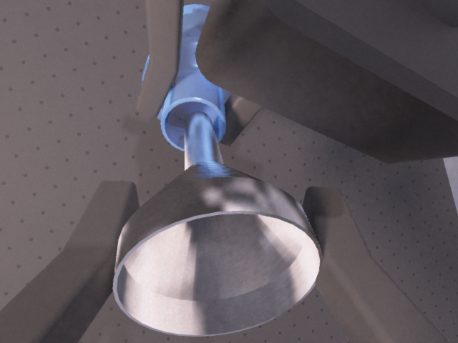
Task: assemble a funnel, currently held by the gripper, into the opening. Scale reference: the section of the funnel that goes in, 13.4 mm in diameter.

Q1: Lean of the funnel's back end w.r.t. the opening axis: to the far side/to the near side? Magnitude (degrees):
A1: Near side, 1°
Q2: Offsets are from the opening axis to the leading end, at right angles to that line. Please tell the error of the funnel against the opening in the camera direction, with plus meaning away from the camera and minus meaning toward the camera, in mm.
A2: -3.5 mm
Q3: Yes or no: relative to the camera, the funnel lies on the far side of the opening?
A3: No
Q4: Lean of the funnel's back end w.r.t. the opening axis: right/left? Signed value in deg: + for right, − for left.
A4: +5
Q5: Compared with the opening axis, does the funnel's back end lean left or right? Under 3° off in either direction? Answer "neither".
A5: Right
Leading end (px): (197, 123)
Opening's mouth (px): (193, 127)
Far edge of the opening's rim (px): (192, 150)
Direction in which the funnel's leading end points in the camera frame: [-0.15, -0.62, 0.77]
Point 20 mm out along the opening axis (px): (192, 157)
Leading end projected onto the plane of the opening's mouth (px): (198, 119)
